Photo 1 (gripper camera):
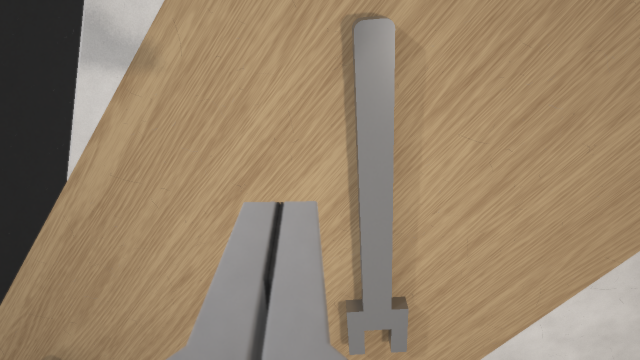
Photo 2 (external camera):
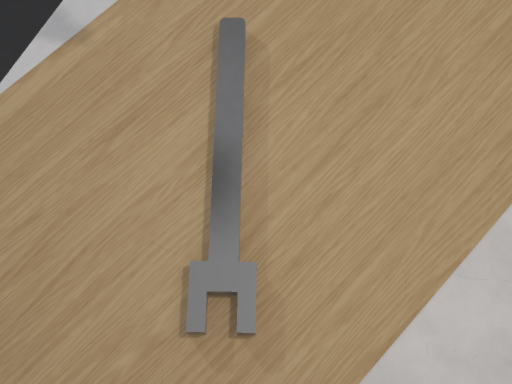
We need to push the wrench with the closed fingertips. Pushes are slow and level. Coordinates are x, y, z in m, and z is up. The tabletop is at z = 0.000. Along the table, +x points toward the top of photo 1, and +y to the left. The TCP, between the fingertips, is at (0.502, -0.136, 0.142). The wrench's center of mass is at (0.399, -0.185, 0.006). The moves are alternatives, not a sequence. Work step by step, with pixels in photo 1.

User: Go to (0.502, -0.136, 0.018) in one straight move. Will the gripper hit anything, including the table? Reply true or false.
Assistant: Path of the gripper's tip: (281, 222) to (300, 90)
Height above the table: 0.142 m to 0.018 m
Nothing is in the way.
Answer: false

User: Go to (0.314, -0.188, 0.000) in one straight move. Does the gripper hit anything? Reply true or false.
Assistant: Path of the gripper's tip: (281, 222) to (370, 315)
Height above the table: 0.142 m to 0.000 m
After 0.221 m, a finger hits the wrench at (366, 316).
Answer: true

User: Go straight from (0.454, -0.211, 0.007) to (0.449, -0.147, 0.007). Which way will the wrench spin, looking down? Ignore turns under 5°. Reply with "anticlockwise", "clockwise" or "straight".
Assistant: Center of mass: (375, 234)
Path: (424, 162) to (320, 170)
Looking along the push, its line passes 0.053 m right of the center of mass.
Pushing on the right turns it counterclockwise.
Answer: anticlockwise
